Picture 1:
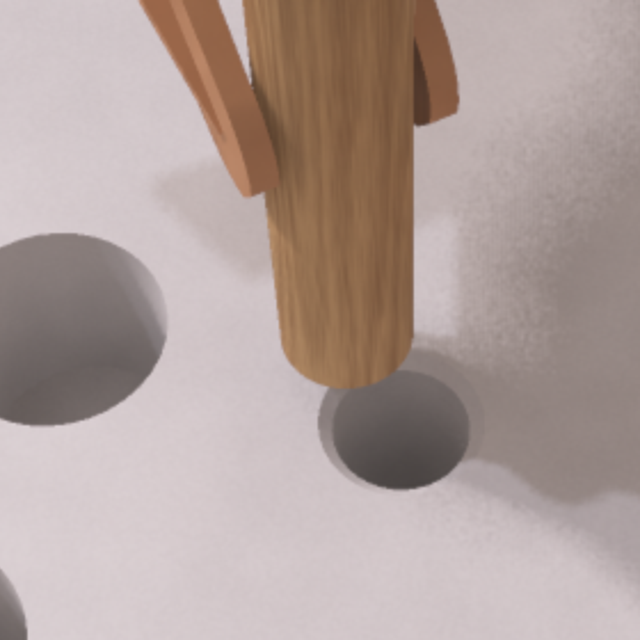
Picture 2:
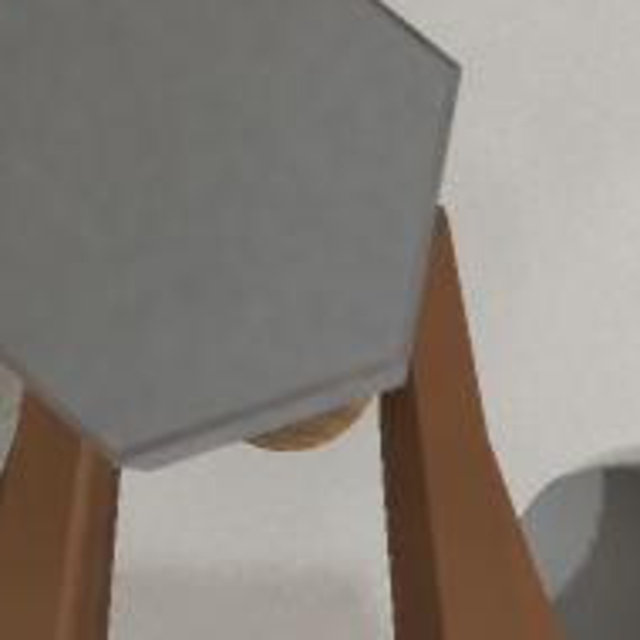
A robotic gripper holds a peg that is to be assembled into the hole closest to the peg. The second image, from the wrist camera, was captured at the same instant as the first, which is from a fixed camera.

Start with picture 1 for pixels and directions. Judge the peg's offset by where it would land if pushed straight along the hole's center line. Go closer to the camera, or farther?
Closer.
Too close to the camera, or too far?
Too far.
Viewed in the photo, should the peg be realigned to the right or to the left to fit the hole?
Right
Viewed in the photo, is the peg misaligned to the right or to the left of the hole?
Left
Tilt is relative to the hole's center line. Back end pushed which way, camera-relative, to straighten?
Toward the camera.
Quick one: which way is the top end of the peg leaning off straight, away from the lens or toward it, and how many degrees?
Away from the lens, 2°
